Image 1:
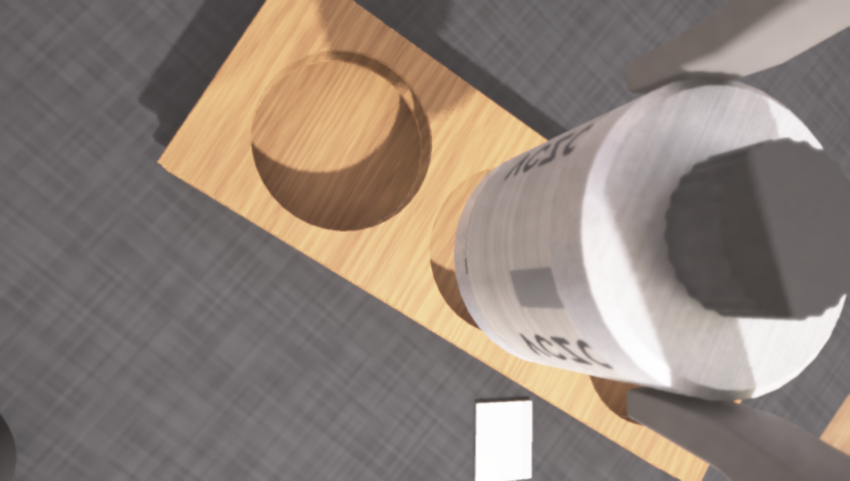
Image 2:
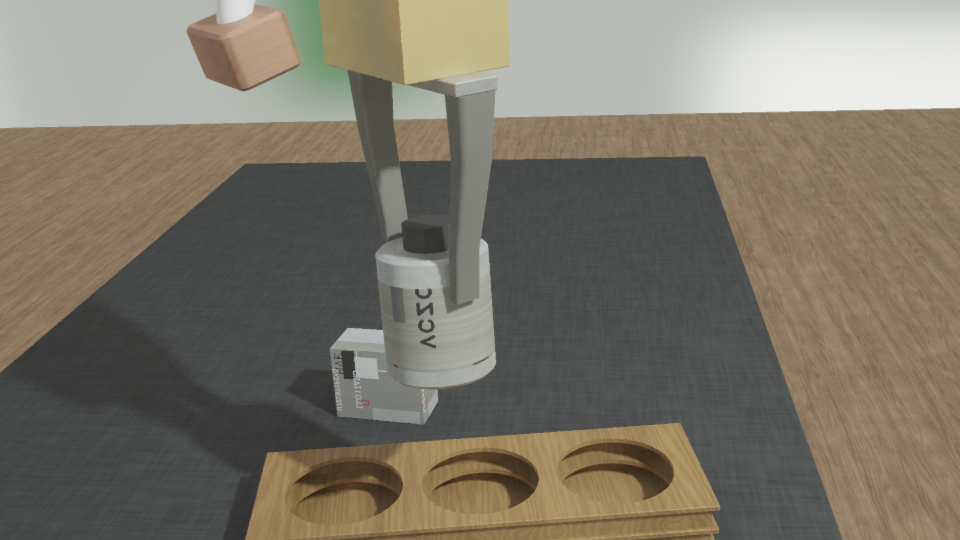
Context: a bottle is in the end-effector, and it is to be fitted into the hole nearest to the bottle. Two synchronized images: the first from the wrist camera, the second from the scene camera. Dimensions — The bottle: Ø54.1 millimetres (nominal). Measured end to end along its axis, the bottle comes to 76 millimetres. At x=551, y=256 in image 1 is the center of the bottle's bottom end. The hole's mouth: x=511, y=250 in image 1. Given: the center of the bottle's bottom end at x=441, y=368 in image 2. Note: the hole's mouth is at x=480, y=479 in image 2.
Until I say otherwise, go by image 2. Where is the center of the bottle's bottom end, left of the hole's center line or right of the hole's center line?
Left
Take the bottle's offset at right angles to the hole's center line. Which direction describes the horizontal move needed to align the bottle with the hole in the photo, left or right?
Right
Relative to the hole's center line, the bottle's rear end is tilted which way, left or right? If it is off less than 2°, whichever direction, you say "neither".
neither
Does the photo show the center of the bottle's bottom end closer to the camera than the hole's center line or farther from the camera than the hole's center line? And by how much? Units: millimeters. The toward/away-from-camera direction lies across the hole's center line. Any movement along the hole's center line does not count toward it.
10.8 mm closer
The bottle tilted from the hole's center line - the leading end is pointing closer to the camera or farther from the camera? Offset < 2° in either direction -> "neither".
Closer
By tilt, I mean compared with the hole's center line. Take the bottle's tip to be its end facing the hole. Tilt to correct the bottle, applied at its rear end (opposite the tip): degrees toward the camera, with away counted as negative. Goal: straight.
5°
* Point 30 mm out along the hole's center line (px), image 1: x=547, y=251
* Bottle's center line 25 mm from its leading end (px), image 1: x=605, y=250
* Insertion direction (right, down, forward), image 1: [-0.26, 0.00, 0.97]
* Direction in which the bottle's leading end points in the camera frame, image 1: [-0.29, 0.08, 0.95]
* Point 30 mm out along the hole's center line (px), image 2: x=477, y=430
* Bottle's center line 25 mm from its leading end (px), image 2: x=437, y=321
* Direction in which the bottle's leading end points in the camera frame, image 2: [0.07, 0.95, 0.29]
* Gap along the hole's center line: 73.0 mm
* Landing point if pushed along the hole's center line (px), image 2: x=450, y=492
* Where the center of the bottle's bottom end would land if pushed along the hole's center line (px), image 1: x=461, y=252
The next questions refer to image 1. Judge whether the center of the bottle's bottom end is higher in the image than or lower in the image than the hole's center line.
Lower
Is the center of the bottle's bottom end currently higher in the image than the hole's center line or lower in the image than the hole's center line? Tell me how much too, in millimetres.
1.4 mm lower
